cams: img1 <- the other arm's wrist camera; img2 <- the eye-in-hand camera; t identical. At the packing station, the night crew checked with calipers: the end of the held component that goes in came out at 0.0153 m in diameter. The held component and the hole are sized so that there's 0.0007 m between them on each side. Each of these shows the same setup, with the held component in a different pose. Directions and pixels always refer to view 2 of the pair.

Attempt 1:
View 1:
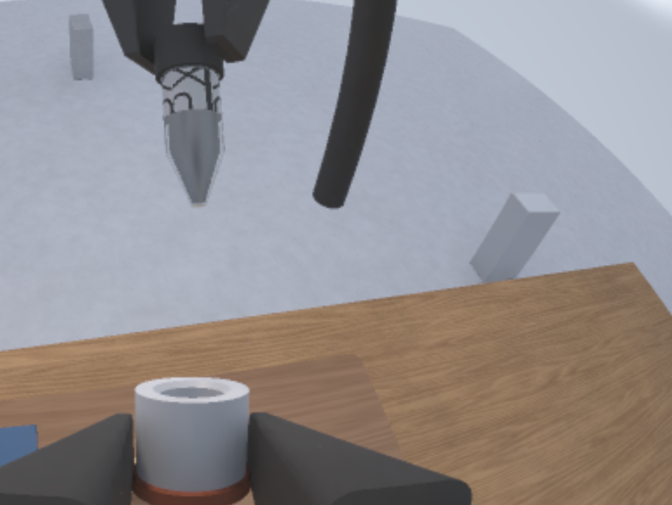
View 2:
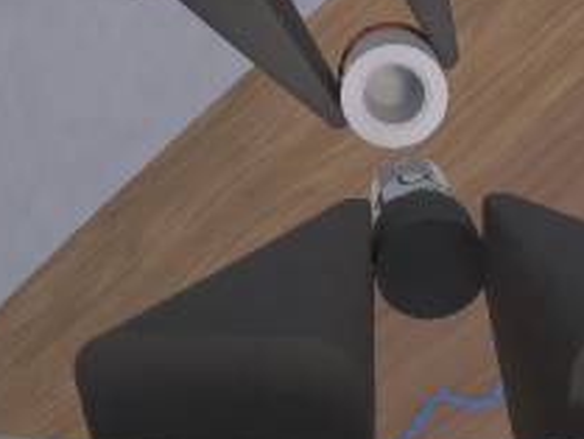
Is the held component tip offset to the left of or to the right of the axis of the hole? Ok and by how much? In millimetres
left, 0.6 mm
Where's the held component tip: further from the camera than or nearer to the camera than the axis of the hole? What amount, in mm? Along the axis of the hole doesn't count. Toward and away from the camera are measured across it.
further, 3.2 mm
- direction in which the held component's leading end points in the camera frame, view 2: [-0.11, -0.21, 0.97]
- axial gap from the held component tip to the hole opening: 46.1 mm

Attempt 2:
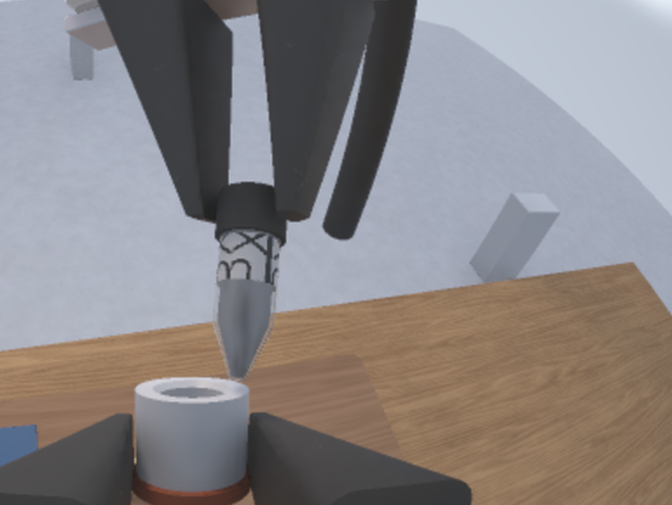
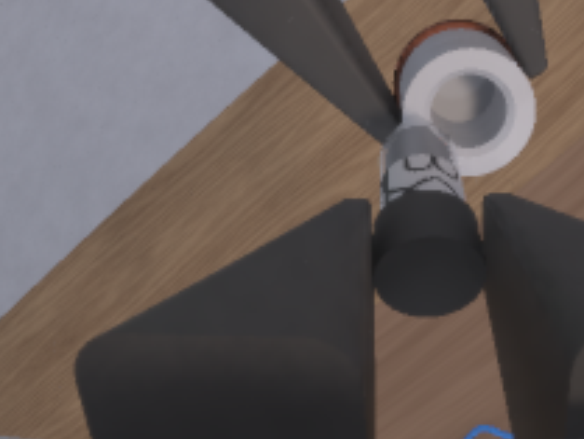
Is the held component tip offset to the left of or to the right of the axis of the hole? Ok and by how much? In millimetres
left, 11.7 mm
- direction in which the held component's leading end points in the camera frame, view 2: [-0.05, -0.47, 0.88]
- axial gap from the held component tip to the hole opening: 3.2 mm

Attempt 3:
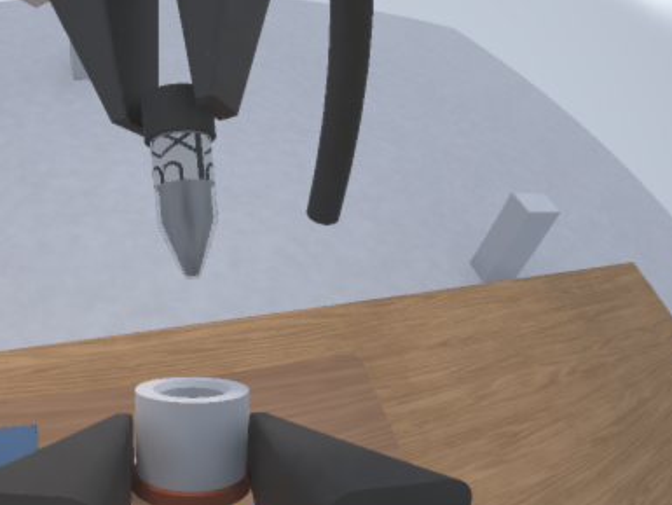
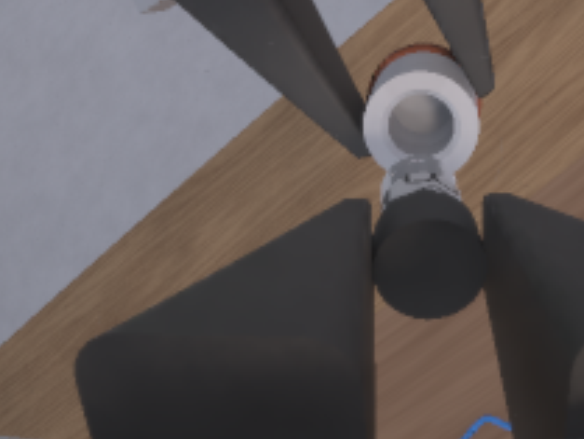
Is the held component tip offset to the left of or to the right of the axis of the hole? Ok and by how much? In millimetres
left, 0.1 mm
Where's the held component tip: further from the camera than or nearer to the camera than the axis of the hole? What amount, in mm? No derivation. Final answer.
nearer, 0.1 mm
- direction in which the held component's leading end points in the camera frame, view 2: [-0.04, -0.21, 0.98]
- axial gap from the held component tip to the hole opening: 27.5 mm
